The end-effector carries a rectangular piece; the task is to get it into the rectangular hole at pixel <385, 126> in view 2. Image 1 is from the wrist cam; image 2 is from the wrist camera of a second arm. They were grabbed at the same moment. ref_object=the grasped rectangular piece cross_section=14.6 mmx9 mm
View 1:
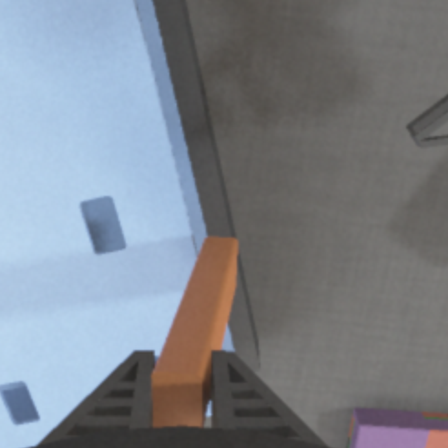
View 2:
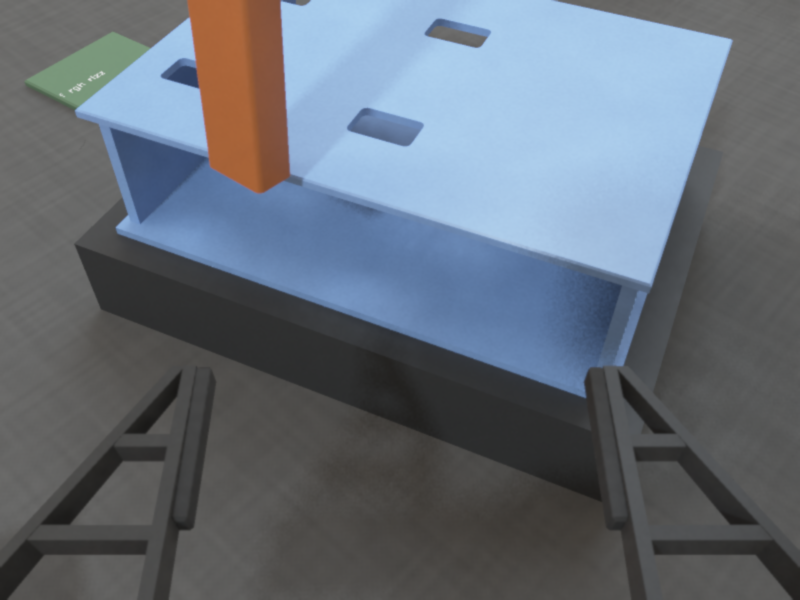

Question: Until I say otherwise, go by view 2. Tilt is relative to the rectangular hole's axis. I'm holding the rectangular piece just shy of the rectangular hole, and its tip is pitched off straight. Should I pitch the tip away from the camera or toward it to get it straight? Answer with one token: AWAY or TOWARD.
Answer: AWAY
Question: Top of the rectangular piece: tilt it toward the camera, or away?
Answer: Toward
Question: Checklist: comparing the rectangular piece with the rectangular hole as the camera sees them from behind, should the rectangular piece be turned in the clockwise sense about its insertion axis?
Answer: No
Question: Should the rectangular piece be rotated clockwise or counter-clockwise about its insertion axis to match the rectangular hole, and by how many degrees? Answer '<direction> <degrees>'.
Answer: counter-clockwise 14
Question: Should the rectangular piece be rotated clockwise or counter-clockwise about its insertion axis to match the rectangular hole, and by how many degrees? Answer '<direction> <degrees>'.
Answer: counter-clockwise 14
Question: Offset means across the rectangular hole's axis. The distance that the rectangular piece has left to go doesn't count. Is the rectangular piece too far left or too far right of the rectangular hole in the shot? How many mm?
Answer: Left, 28.4 mm
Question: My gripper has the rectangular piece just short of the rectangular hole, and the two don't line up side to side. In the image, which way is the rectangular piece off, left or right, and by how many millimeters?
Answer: Left, 28.4 mm
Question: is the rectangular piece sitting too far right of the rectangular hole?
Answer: no
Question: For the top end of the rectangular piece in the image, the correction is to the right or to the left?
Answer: left
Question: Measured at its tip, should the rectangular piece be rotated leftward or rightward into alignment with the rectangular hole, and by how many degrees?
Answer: Rightward, 3°
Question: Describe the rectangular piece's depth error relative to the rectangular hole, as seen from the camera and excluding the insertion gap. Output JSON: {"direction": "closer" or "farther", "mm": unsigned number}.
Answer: {"direction": "closer", "mm": 16.5}
